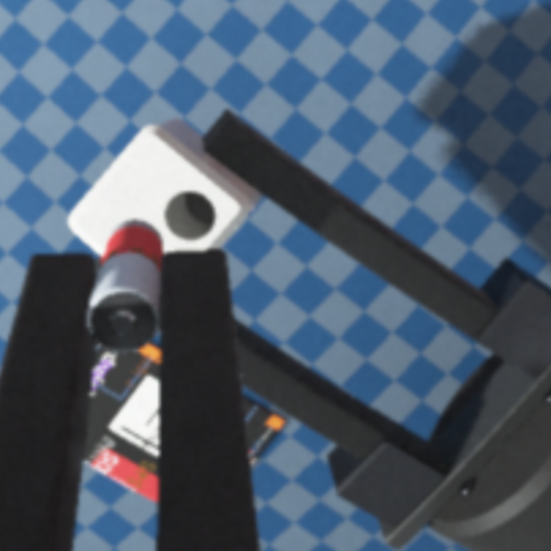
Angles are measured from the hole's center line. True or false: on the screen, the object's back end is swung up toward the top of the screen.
False

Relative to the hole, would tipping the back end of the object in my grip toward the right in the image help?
No

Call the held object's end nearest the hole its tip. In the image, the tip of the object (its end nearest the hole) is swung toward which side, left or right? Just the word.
left

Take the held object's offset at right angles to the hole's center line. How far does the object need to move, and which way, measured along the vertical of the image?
3 mm toward the bottom

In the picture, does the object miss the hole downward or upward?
It misses upward in the picture.

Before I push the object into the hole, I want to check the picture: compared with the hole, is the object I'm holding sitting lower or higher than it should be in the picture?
higher
